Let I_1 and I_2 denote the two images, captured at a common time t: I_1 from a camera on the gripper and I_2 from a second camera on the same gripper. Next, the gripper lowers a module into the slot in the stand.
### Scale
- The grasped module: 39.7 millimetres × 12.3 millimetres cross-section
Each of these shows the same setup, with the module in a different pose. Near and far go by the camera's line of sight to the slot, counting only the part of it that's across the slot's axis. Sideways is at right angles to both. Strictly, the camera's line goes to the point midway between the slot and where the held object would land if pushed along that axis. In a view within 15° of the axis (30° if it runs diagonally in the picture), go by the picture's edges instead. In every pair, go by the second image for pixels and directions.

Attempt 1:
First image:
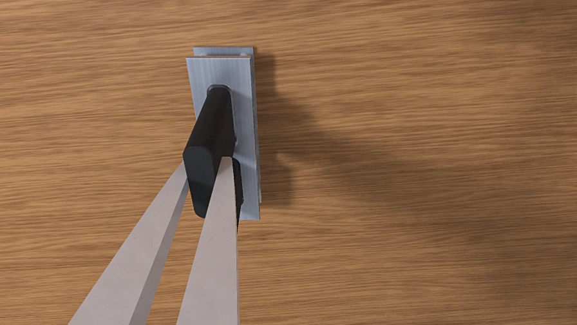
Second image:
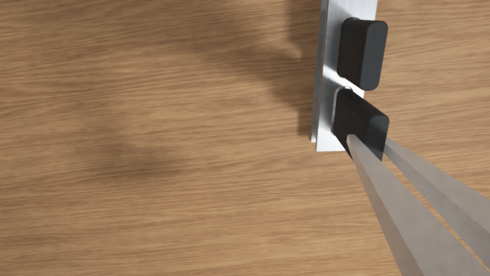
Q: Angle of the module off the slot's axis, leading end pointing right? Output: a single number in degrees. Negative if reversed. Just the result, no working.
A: 0
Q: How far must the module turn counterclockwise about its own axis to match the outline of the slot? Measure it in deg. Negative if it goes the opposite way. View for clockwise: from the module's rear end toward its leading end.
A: 0
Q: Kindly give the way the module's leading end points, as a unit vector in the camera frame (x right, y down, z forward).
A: [0.00, -0.42, 0.91]
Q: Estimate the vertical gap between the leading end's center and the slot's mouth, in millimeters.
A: 1.6 mm

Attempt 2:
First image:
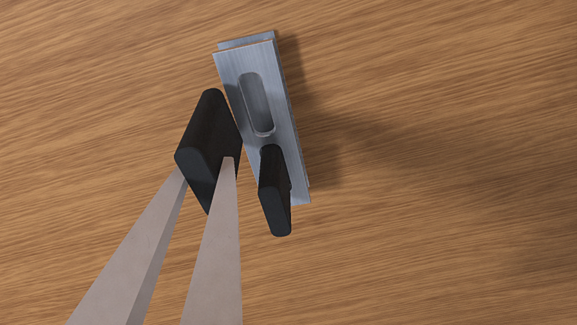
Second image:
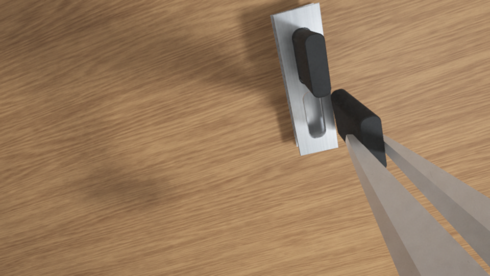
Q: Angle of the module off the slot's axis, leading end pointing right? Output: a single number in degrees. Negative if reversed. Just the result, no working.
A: 0
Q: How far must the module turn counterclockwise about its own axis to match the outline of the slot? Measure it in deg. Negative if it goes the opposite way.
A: -4
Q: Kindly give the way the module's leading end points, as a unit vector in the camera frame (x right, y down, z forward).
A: [0.00, -0.42, 0.91]
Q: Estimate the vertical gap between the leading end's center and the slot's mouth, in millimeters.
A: 8.3 mm

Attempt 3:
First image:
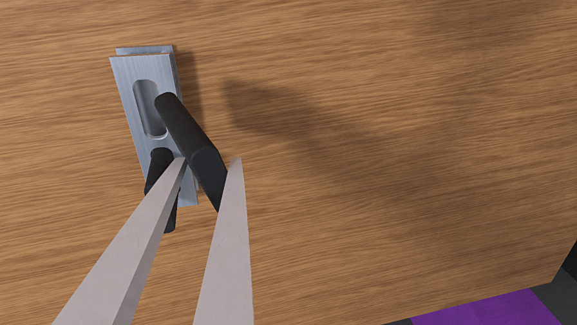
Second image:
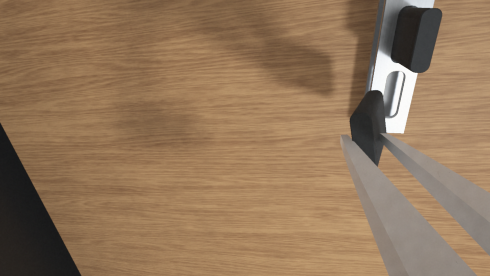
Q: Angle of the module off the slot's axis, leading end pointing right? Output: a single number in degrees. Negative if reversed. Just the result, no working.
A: 20
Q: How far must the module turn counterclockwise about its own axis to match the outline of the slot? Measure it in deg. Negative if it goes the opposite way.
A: -14
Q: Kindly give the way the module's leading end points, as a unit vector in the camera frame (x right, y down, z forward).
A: [0.50, -0.36, 0.78]
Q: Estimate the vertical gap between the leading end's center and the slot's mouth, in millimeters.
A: 32.4 mm

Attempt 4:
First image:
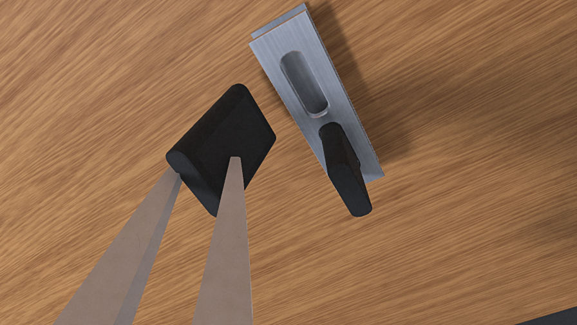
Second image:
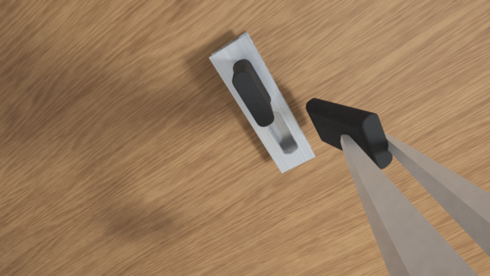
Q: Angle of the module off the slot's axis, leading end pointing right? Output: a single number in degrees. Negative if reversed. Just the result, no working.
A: -22
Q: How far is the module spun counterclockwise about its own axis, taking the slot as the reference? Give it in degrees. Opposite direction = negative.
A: 0
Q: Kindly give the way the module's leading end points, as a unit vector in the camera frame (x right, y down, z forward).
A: [-0.35, -0.28, 0.90]
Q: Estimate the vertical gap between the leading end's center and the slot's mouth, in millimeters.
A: 7.3 mm

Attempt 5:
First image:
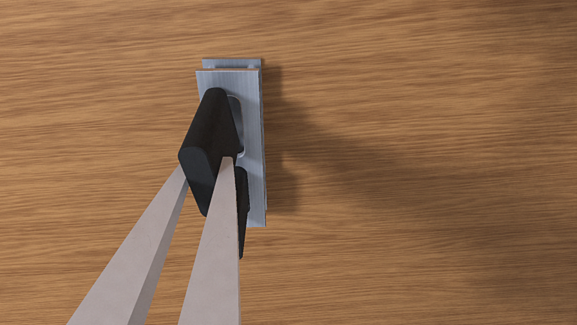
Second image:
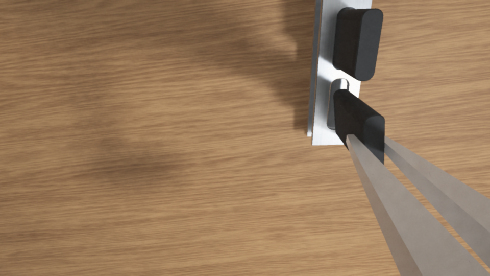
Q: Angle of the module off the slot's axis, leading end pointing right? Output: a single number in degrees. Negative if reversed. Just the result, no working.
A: 0
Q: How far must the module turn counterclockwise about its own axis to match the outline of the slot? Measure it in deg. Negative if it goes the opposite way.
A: -9
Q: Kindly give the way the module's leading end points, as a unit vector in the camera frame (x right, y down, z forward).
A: [0.00, -0.41, 0.91]
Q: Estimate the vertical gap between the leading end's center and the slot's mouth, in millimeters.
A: 0.8 mm
